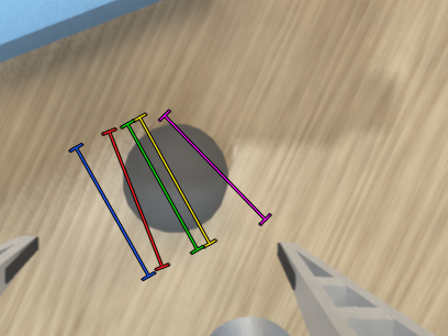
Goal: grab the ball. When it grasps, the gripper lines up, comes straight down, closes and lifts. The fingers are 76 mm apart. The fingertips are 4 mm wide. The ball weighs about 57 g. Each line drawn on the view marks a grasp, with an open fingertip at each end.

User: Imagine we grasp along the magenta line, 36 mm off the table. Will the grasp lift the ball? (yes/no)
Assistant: no
